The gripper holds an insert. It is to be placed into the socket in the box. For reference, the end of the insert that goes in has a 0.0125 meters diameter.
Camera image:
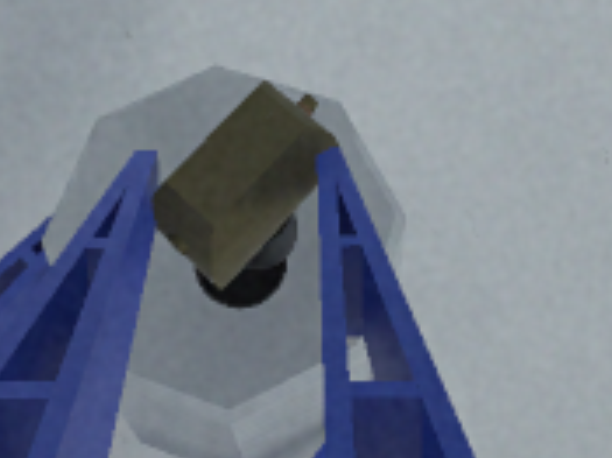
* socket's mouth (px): (240, 261)
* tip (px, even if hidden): (258, 231)
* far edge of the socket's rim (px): (232, 221)
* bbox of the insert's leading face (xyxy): [221, 194, 296, 268]
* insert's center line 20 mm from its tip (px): (246, 189)
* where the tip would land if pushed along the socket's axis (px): (260, 239)
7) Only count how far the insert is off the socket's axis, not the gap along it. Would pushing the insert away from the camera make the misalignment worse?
Yes
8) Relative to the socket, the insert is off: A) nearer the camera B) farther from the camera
B
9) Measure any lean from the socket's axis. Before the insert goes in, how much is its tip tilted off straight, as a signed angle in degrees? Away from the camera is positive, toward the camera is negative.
+2°
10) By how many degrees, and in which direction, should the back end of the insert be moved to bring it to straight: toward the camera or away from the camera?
2°, away from the camera
